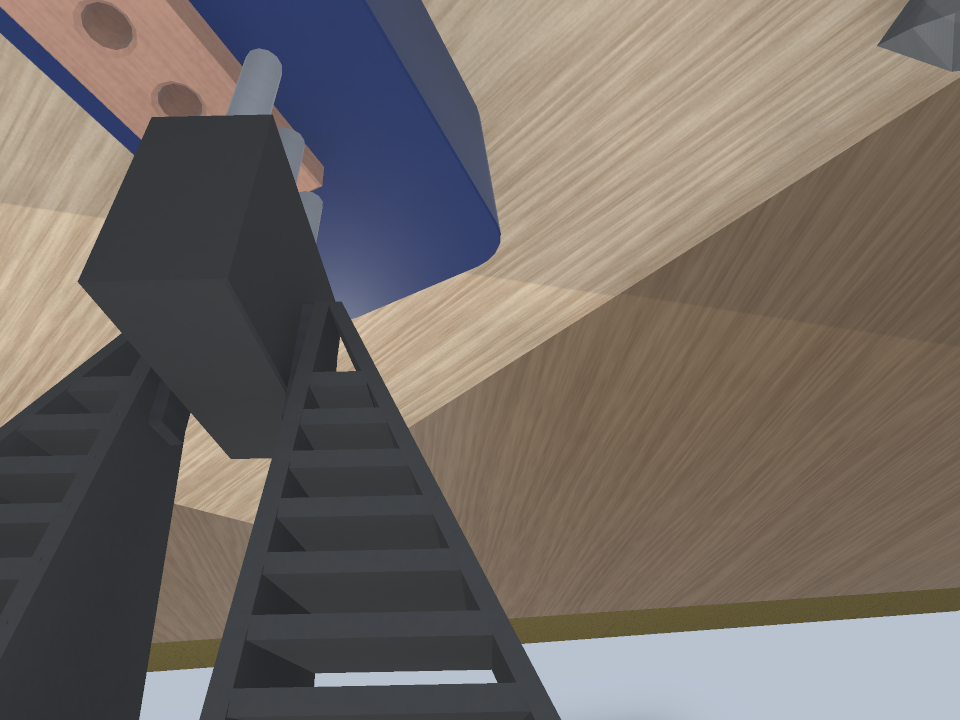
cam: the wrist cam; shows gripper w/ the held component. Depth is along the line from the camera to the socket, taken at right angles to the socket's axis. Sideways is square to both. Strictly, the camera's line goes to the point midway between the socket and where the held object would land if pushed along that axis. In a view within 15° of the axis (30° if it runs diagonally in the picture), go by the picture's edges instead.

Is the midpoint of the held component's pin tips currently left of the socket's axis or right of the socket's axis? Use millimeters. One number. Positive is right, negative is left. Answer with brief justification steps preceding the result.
Tip at [288, 141], socket at [179, 106]
Gap along the axis ≈ 1.4 mm
Pushed straight in, it lands at [289, 136]
Its miss has a component of 114.9 px right
Scale that way ≈ 7.57 px/mm
Offset = 114.9 / 7.57 = 15.2 mm
Final answer: 15.2
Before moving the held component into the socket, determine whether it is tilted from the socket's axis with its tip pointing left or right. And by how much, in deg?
1 degree right
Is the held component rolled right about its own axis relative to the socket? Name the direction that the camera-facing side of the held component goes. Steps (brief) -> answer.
Across its tip, its midline runs from [274, 141] to [303, 141]
Matched to the socket, that would run from [277, 146] to [300, 135]
So it's rolled about 25° right
Final answer: Yes
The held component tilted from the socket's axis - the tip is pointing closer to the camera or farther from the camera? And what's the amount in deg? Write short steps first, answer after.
Tip at [288, 141]
30 mm back along its center line: [251, 296]
If it were straight, that would be at [264, 281]
The difference has a component of 19.6 px farther from the camera
At about 5.71 px/mm, that's 19.6 / 5.71 = 3.4 mm
Its rear end leans asin(3.4 / 30) = 7° that way, so its tip points closer to the camera
Final answer: 7 degrees closer
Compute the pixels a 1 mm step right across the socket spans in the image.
8.1
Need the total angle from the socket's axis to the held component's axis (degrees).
7
